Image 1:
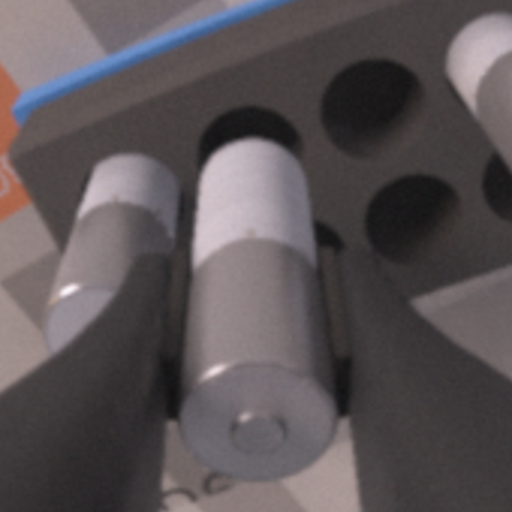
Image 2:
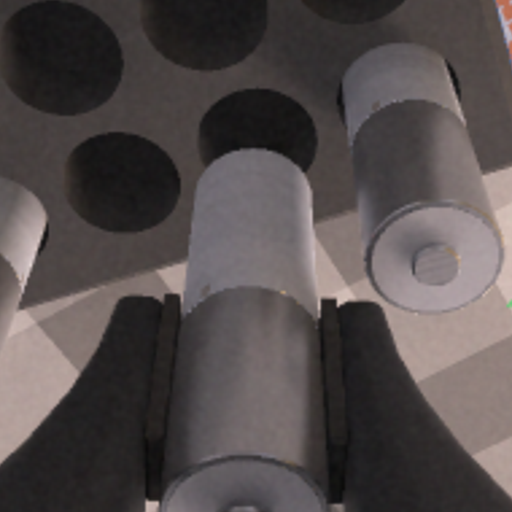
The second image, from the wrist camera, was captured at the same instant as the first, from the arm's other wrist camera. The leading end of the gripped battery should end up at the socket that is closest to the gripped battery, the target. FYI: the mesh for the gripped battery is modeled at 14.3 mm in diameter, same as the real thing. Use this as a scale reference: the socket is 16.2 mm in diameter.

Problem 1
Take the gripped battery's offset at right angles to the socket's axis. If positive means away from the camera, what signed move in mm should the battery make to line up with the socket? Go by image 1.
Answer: +1 mm
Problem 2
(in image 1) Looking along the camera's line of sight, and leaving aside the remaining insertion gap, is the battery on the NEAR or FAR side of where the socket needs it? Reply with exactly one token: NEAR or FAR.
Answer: NEAR
